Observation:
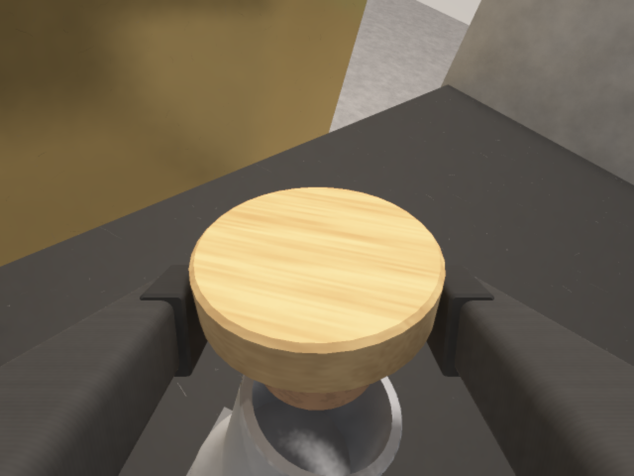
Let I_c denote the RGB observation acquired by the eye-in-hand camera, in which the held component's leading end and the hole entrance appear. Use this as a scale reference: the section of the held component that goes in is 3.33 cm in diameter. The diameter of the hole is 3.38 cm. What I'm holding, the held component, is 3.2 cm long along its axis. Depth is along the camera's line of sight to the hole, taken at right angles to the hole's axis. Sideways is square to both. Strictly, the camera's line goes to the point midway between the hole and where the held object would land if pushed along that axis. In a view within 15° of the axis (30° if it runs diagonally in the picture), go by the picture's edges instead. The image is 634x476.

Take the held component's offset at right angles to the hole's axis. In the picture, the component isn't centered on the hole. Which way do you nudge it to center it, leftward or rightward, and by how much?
Rightward, 6 mm
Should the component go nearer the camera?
Yes
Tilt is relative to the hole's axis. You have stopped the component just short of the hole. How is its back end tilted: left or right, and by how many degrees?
Left, 15°
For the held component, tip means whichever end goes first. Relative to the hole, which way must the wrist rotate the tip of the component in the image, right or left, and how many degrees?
Left, 15 degrees
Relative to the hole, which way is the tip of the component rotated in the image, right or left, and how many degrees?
Right, 15 degrees
